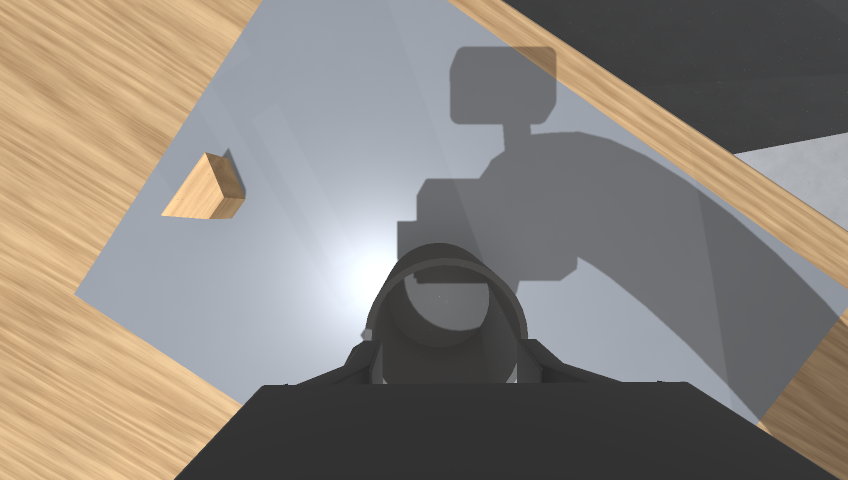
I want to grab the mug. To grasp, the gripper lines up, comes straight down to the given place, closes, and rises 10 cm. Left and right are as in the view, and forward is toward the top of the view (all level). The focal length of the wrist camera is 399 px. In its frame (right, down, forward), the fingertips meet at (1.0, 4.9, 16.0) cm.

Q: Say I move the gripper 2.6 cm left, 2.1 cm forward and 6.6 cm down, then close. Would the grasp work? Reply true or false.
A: true

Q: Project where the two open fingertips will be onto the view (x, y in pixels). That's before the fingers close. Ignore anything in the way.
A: (348, 283) and (443, 282)

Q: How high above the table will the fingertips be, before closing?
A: 7.0 cm

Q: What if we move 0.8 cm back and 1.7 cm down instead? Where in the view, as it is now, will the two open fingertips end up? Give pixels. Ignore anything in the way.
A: (386, 366) and (507, 365)

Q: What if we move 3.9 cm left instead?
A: (284, 363) and (418, 362)

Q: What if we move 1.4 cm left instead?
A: (346, 363) and (481, 362)
